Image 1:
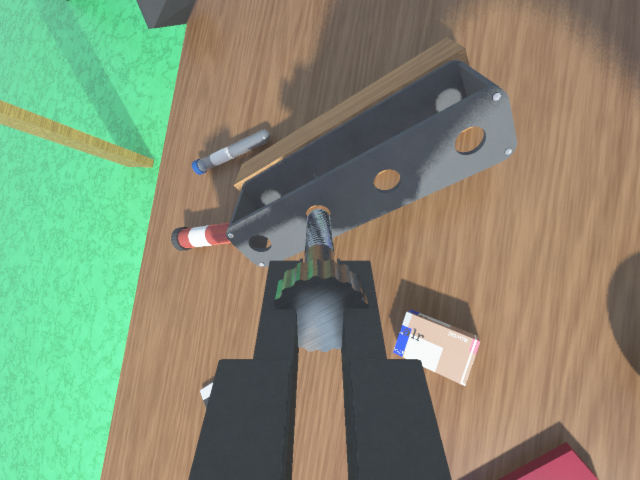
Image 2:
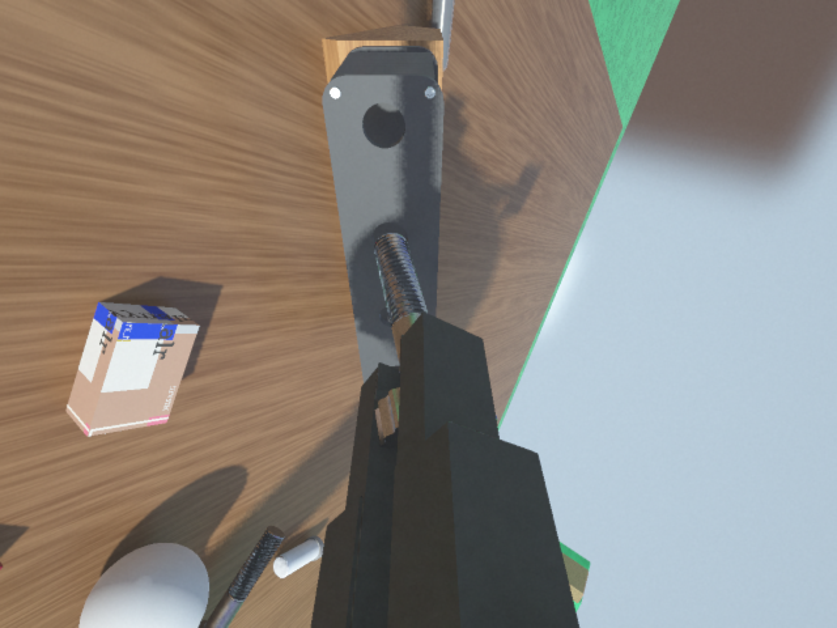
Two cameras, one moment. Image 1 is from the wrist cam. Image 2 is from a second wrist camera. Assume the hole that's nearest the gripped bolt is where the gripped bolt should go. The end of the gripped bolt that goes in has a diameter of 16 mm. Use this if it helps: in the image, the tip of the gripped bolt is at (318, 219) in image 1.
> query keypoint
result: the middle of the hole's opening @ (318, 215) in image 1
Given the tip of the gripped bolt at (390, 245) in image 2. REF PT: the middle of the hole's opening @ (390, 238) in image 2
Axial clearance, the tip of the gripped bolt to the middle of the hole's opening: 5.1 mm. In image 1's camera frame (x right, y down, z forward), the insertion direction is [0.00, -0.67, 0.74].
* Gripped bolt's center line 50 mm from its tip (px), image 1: (319, 257)
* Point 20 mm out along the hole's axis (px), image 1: (318, 234)
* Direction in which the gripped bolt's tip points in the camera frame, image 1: [-0.01, -0.46, 0.89]
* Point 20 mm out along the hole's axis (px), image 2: (387, 262)
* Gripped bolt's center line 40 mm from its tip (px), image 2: (406, 308)
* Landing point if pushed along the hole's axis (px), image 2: (391, 239)
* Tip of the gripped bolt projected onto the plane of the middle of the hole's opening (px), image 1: (318, 214)
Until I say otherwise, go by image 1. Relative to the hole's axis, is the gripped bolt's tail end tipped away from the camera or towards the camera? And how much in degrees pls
Towards, 15 degrees
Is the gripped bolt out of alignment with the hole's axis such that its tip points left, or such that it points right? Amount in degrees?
0 degrees
